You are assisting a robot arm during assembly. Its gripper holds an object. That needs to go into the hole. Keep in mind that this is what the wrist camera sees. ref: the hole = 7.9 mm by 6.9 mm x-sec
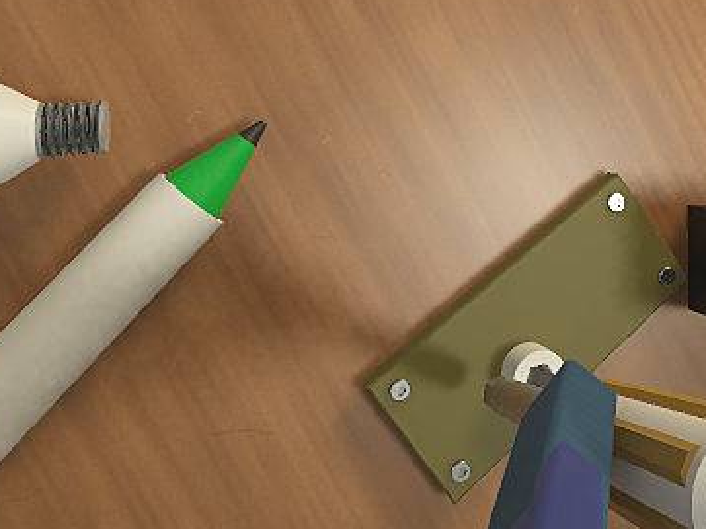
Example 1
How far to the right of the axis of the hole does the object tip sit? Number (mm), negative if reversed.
-12.4
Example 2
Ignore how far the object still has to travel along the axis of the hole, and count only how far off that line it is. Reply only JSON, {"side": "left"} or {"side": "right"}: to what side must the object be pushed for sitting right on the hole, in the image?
{"side": "right"}
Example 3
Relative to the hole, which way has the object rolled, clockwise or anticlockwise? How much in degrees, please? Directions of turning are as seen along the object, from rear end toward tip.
Anticlockwise, 14.6°
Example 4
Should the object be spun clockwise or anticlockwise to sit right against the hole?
clockwise
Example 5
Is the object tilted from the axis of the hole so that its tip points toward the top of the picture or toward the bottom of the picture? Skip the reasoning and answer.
Down
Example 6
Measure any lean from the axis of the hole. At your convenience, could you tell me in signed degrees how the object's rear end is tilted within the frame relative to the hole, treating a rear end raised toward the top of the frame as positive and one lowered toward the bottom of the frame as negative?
+9.9°
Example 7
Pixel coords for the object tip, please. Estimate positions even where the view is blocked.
(497, 393)
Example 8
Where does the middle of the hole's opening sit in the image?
(540, 380)
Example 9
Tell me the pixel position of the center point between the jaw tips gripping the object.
(643, 466)
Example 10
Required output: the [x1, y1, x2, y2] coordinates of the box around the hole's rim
[525, 364, 555, 396]
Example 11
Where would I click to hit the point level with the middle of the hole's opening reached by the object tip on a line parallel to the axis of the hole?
(489, 385)
